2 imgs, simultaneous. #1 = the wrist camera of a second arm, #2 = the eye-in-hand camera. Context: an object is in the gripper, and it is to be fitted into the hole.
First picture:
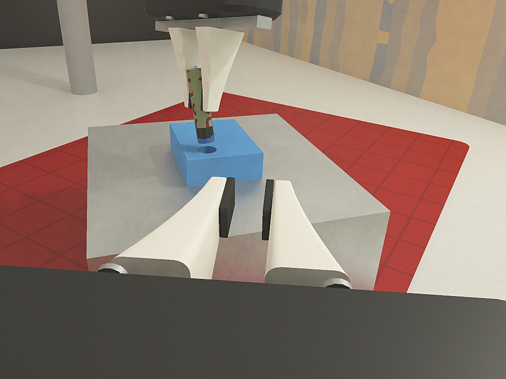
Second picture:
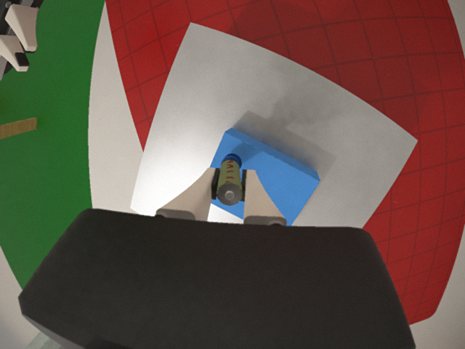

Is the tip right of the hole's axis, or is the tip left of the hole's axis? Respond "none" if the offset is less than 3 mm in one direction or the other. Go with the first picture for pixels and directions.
none

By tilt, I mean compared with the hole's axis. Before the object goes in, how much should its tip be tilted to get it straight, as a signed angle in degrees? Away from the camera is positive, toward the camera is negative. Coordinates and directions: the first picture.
+9.9°

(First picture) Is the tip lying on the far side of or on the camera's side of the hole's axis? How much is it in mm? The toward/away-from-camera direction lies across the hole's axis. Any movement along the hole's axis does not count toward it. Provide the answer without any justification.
0.6 mm to the camera's side
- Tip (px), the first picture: (206, 141)
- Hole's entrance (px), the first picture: (207, 149)
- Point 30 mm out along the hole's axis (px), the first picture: (206, 102)
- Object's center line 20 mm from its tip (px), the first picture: (201, 109)
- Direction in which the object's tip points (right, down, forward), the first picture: [0.12, 0.94, 0.33]
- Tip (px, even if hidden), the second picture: (229, 164)
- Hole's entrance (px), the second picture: (232, 162)
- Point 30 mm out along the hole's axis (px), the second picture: (219, 179)
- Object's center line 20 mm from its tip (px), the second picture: (229, 175)
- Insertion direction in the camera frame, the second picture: [0.21, -0.32, 0.92]
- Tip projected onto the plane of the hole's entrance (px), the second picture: (231, 161)
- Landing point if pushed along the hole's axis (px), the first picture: (206, 149)

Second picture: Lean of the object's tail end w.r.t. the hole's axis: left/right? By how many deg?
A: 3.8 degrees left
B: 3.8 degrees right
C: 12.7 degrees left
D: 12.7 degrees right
D

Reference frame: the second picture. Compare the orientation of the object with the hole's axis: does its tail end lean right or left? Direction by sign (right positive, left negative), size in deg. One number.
12.7
